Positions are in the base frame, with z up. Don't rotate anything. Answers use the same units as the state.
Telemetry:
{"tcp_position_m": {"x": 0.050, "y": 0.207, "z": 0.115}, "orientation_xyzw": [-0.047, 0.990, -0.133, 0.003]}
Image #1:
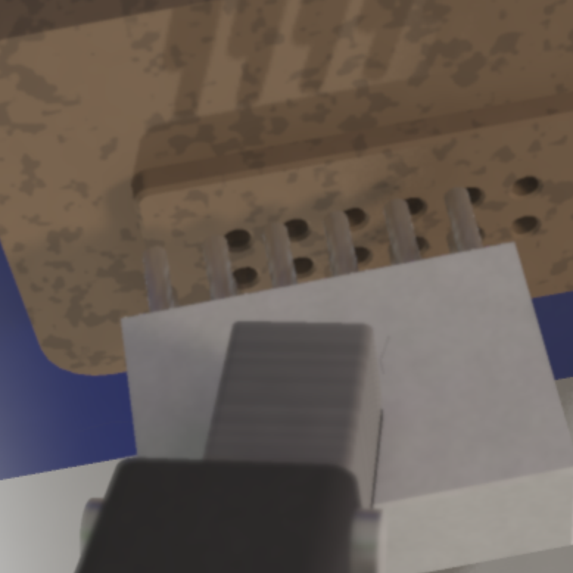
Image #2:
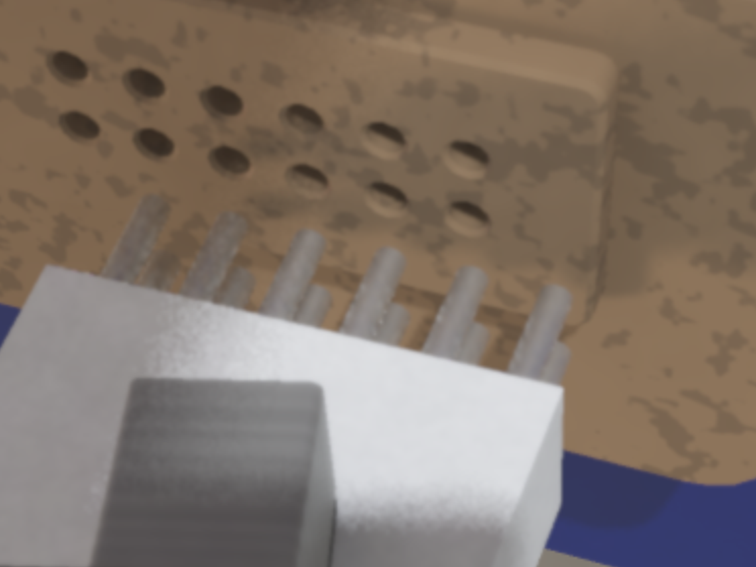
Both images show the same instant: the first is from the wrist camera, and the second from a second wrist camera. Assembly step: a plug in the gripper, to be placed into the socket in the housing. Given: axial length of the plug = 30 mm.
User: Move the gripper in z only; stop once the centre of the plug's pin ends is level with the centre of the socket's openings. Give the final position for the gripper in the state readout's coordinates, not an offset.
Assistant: {"x": 0.050, "y": 0.207, "z": 0.111}
